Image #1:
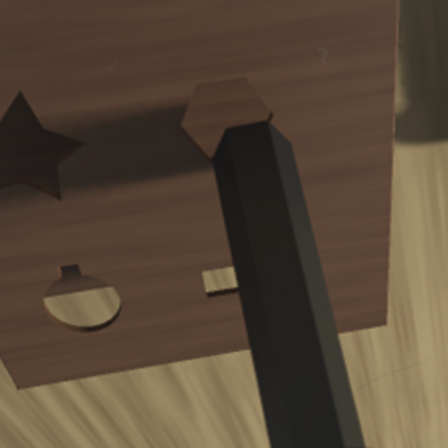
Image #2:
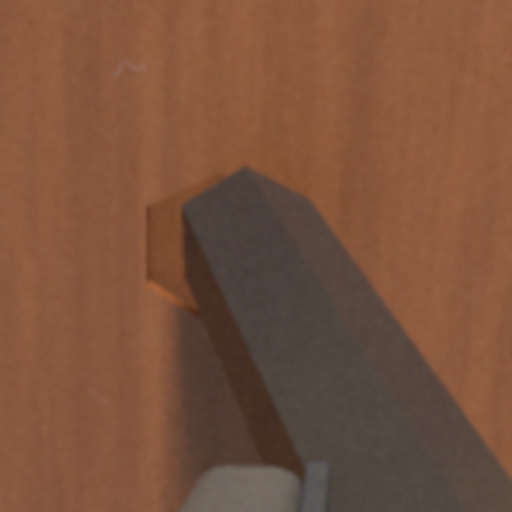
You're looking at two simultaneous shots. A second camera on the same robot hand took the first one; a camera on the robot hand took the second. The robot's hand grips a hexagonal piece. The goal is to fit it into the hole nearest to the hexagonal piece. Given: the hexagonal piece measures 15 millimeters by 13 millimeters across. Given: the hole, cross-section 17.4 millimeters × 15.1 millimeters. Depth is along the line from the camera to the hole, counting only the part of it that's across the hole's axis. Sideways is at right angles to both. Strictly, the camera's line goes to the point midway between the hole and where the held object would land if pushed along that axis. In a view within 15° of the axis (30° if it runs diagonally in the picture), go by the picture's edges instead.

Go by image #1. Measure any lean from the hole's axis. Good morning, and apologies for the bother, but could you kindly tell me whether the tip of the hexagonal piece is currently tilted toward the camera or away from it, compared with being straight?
Toward
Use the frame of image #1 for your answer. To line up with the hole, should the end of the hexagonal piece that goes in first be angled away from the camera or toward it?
away
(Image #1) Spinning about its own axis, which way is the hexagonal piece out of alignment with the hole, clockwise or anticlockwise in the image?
It's out anticlockwise.
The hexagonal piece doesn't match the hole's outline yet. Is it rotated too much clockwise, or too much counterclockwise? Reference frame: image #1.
It's rotated too much counterclockwise.
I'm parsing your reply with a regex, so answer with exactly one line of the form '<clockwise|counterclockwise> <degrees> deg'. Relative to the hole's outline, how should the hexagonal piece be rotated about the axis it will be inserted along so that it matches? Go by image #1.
clockwise 3.1 deg
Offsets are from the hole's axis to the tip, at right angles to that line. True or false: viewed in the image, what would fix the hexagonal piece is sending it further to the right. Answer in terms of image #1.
False
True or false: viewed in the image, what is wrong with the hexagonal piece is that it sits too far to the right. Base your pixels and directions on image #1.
True
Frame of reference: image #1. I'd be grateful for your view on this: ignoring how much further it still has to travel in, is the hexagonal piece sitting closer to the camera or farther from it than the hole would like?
farther
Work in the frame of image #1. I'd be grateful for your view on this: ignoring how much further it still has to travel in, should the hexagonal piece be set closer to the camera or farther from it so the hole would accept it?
closer
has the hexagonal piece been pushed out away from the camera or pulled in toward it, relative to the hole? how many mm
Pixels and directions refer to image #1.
pushed out away from the camera, 3.7 mm
